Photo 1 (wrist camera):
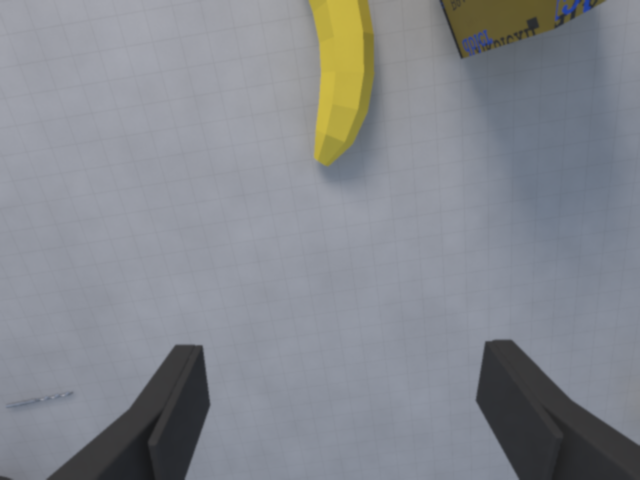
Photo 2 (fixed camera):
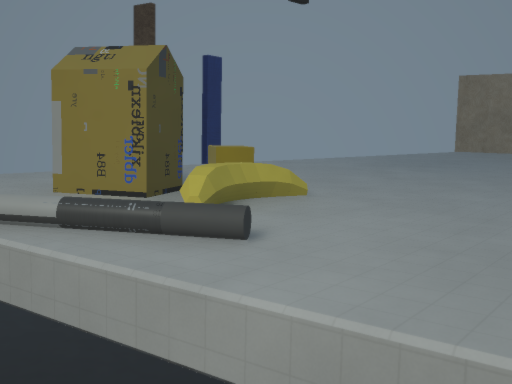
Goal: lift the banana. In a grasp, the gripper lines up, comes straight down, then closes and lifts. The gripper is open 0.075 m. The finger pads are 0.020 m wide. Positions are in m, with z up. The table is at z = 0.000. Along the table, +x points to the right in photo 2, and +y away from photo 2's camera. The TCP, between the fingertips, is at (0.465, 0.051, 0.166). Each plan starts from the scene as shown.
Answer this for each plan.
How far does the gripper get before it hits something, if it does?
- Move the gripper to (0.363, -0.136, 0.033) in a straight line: All the way
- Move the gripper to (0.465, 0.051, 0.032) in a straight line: All the way
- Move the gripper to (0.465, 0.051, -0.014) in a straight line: About 0.166 m
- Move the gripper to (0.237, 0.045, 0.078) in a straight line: About 0.166 m
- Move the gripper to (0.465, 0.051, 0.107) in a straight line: All the way
